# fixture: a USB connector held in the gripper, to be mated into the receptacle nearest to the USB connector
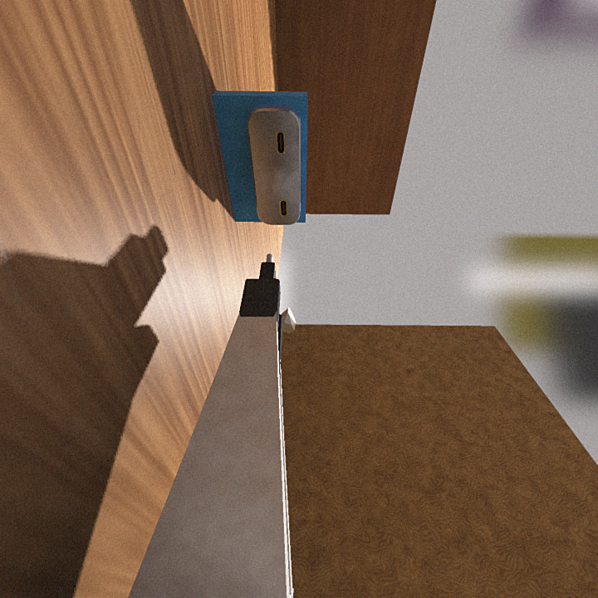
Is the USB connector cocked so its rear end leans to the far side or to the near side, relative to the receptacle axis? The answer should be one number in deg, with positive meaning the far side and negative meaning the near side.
0
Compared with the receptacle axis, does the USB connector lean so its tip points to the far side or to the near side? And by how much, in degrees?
0°
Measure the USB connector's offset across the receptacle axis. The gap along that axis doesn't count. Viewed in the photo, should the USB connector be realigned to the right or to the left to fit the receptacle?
Right
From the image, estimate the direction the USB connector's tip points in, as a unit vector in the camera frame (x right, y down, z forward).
[-0.01, -0.70, 0.71]
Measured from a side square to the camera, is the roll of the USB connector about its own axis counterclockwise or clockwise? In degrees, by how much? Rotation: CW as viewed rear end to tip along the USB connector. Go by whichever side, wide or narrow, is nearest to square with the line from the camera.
Counterclockwise, 9°
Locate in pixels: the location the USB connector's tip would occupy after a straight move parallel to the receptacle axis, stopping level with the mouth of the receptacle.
(276, 215)
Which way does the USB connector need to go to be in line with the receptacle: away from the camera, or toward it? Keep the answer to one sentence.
It needs to go toward the camera.
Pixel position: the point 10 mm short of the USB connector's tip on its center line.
(268, 275)
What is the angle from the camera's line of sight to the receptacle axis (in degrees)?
29°
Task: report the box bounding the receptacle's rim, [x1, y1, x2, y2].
[280, 200, 286, 215]
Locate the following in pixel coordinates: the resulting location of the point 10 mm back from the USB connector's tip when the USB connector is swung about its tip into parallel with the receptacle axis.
(268, 275)
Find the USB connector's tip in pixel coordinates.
(270, 260)
